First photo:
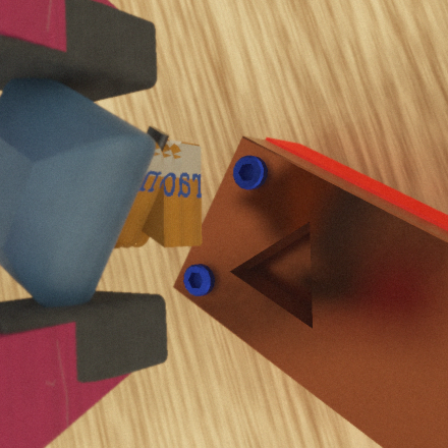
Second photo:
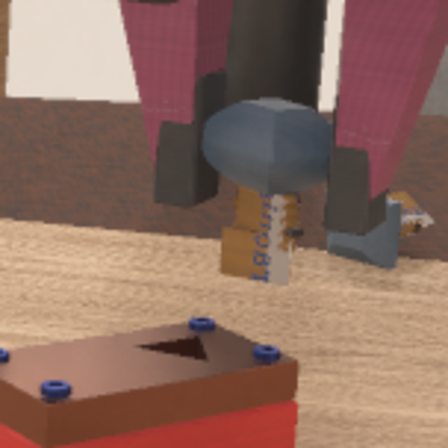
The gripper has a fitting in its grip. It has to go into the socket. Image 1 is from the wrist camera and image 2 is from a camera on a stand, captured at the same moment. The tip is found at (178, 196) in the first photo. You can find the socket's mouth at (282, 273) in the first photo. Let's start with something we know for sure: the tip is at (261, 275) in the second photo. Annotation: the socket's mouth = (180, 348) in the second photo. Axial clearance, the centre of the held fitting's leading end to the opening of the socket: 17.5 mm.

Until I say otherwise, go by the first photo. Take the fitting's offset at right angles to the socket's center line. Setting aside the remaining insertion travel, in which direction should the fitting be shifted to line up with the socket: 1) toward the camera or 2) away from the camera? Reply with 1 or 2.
1

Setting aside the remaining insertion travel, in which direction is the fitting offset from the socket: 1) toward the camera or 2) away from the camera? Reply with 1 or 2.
2

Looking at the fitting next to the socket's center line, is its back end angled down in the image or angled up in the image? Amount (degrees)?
0 degrees

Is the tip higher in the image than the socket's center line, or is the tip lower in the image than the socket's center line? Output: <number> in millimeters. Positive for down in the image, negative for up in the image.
-15.1

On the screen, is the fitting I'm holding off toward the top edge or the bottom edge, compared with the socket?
top
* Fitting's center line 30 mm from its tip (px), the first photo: (56, 190)
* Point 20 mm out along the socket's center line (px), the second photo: (186, 264)
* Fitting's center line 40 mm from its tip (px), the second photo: (276, 107)
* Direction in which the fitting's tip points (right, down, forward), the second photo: [-0.09, 0.97, 0.20]
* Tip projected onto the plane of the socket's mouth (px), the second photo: (255, 347)
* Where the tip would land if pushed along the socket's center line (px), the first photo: (229, 198)

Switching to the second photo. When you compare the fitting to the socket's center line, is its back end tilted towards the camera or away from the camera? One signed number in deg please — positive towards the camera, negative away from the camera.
0
